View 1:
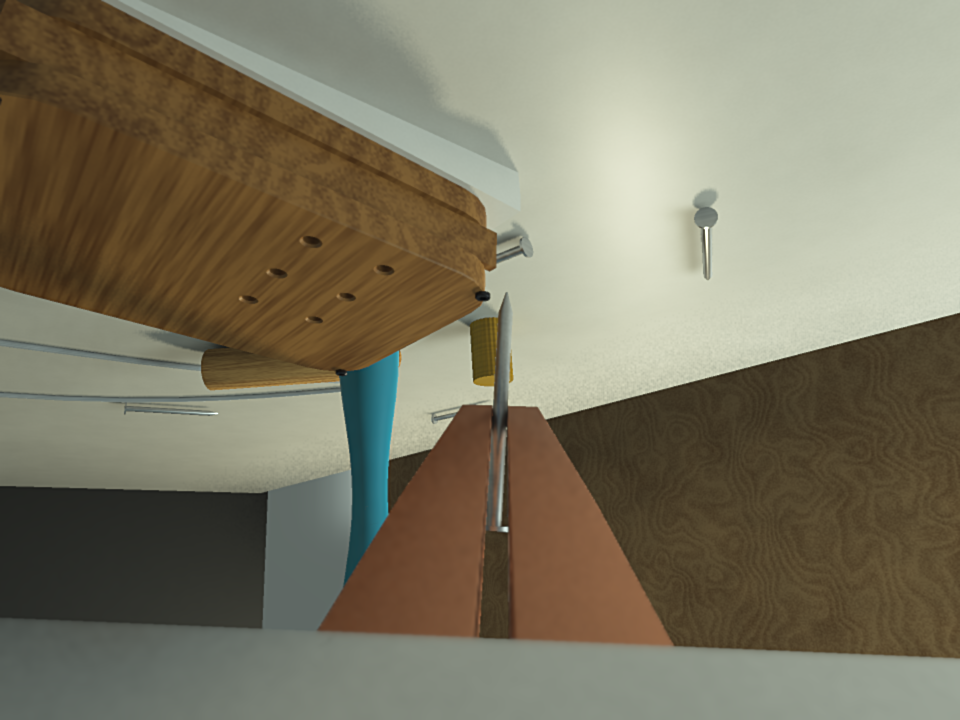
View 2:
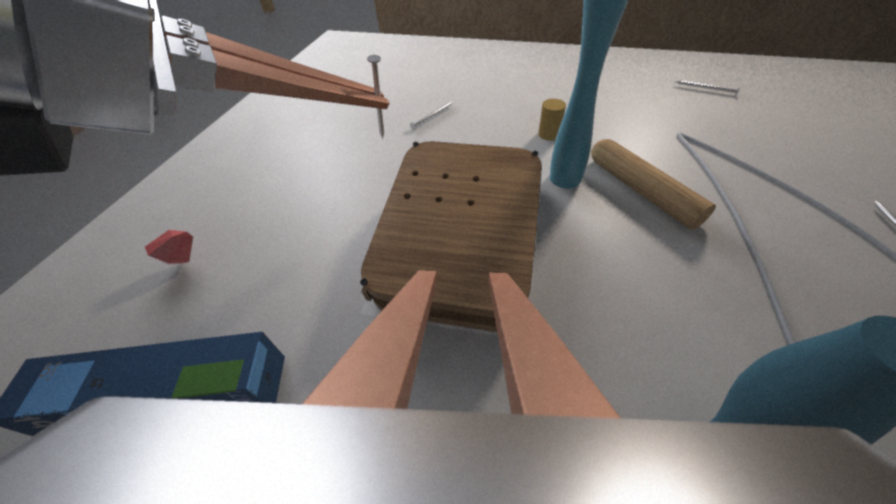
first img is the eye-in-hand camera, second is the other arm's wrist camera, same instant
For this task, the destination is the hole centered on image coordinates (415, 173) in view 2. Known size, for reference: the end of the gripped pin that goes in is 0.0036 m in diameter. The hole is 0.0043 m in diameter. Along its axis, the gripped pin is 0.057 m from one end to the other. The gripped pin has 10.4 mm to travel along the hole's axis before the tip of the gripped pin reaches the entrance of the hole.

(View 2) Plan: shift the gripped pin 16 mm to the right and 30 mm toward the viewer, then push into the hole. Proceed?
Not yet. Swing the gripped pin's rear end 8° to the left, pivoting on its leading end. Then make that move, and guide it straight in.
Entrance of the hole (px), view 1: (384, 270)
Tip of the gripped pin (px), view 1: (506, 292)
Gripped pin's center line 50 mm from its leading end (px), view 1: (495, 497)
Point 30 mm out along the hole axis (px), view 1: (374, 375)
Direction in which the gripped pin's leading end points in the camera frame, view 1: [0.06, -0.97, 0.25]
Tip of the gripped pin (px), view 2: (382, 139)
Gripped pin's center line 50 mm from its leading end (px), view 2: (375, 70)
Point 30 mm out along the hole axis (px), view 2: (407, 138)
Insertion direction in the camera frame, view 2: [0.07, 0.57, 0.82]
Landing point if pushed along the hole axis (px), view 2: (385, 150)
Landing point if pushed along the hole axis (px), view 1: (507, 256)
